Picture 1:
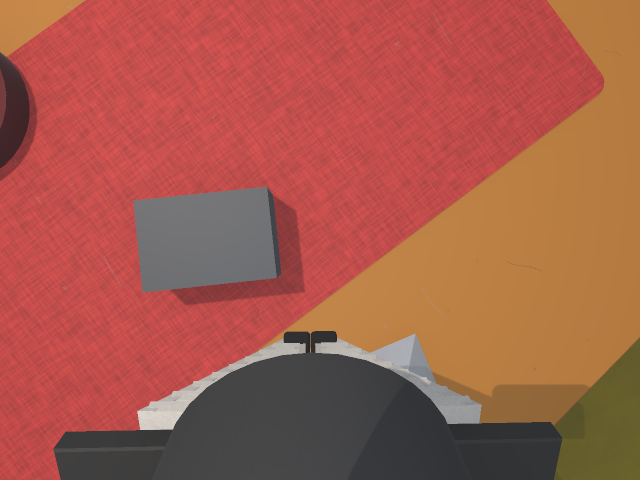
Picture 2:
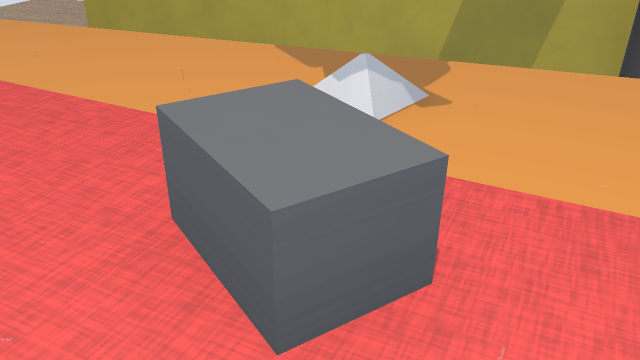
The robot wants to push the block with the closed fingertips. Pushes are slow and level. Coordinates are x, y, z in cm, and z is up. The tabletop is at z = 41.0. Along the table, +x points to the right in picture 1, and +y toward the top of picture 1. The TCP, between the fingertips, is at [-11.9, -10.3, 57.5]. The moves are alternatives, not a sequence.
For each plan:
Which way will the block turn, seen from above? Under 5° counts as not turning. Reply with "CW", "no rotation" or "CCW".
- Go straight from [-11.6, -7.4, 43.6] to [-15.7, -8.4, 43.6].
CW
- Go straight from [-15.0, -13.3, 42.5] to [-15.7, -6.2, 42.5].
CCW
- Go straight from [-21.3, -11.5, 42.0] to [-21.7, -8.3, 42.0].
CW
